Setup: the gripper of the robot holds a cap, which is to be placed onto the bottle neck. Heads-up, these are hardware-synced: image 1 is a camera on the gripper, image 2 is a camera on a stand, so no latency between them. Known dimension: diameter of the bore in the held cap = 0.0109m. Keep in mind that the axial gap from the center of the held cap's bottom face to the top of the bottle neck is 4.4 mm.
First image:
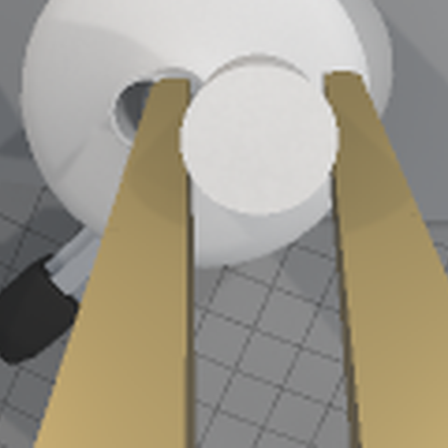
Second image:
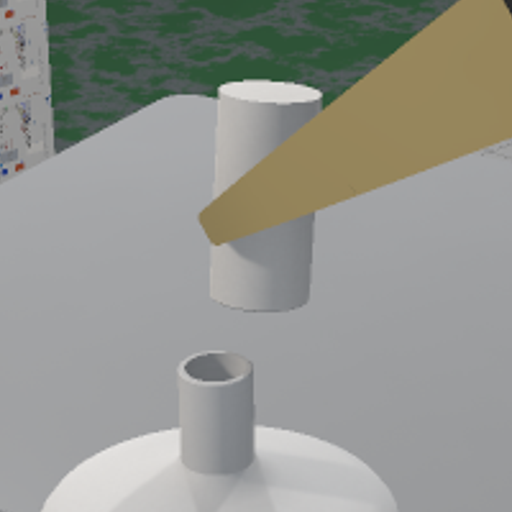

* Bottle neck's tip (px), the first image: x=148, y=113
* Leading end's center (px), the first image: x=258, y=113
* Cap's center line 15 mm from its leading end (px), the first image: x=258, y=125
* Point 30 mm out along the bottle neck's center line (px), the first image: x=72, y=140
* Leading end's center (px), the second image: x=259, y=297
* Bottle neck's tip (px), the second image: x=215, y=367
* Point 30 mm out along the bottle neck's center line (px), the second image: x=210, y=166
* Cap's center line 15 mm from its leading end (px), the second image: x=264, y=196
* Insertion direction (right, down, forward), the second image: [-0.02, 0.90, 0.44]
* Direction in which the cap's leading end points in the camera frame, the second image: [-0.07, 0.95, 0.30]
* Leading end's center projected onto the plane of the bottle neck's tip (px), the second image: x=259, y=324
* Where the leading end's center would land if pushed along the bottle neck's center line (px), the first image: x=263, y=109
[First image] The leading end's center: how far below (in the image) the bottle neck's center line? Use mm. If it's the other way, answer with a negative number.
-0.9
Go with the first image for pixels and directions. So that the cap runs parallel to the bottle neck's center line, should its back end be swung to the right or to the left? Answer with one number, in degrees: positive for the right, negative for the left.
-9
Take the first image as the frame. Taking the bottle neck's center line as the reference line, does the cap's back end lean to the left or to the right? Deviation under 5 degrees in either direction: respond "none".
Right
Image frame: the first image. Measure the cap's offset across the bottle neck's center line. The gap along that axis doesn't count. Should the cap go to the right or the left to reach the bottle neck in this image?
The left
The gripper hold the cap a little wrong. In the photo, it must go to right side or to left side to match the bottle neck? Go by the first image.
Left side
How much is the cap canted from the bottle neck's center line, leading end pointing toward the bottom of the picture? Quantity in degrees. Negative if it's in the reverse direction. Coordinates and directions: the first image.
1
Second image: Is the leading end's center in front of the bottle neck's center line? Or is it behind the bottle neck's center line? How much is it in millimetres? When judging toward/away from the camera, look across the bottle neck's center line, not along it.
Behind, 12.9 mm
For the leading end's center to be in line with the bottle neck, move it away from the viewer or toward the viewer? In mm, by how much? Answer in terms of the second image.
Toward, 12.9 mm
